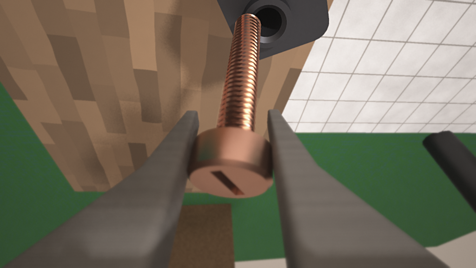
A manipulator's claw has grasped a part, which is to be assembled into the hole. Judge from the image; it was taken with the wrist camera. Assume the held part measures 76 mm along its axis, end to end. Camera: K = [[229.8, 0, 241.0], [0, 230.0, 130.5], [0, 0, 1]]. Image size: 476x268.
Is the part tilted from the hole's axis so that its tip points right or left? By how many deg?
5 degrees right

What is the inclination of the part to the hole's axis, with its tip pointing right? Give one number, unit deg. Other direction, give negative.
5

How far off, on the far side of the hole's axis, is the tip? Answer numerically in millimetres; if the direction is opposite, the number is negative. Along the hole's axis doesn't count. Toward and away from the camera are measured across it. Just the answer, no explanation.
-1

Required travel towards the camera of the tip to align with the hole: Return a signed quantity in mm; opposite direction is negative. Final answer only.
-1

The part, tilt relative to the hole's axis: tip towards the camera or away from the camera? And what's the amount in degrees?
3 degrees towards

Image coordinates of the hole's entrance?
(267, 25)

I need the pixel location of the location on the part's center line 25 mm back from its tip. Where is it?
(243, 60)

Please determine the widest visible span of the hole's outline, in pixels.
31

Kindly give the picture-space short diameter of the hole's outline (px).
28

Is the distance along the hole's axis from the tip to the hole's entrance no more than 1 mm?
yes

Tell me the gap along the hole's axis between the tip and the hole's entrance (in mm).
1

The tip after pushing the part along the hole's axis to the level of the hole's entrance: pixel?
(248, 24)

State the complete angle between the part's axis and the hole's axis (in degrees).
6
